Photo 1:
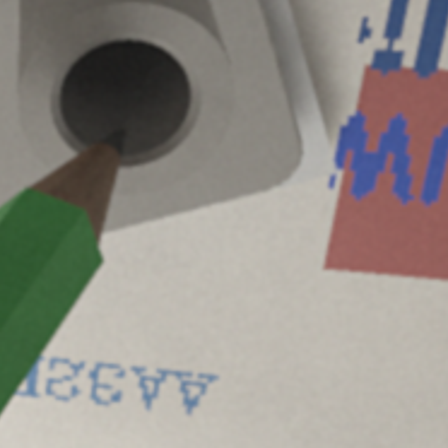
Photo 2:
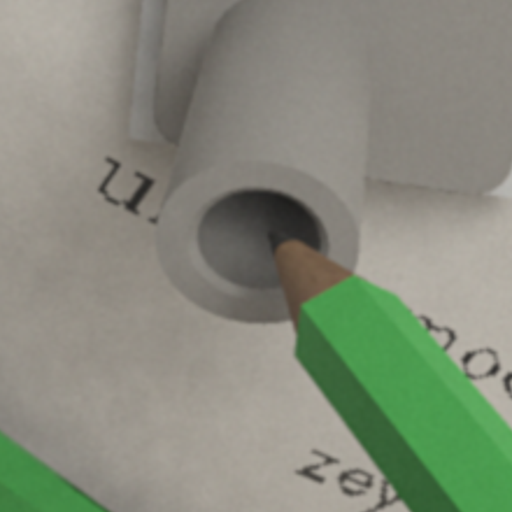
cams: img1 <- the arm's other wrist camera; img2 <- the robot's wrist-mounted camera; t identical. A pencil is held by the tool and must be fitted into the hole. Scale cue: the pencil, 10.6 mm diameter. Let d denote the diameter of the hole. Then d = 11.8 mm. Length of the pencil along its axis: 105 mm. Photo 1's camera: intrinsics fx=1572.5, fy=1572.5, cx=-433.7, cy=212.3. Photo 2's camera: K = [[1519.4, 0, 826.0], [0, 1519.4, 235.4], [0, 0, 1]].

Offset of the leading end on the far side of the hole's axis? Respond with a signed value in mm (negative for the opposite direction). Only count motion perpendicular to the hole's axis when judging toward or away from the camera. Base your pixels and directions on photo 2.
-2
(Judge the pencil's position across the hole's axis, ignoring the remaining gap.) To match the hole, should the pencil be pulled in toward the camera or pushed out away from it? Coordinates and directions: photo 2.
Pushed out
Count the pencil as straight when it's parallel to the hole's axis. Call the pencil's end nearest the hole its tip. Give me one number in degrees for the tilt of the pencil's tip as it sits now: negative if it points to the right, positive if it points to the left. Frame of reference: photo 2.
+25.5°
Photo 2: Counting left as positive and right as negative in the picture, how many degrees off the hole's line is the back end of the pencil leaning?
-25.5°
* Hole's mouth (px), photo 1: x=124, y=101
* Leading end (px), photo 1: x=121, y=133
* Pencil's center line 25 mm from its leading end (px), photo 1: x=10, y=286
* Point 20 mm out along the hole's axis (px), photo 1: x=137, y=187
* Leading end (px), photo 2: x=272, y=233
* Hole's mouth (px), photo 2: x=258, y=245
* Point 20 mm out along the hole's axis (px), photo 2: x=237, y=363
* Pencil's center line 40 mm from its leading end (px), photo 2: x=457, y=464
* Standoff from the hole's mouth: 1 mm
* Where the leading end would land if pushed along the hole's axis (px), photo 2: x=273, y=226
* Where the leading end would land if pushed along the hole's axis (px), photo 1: x=120, y=127
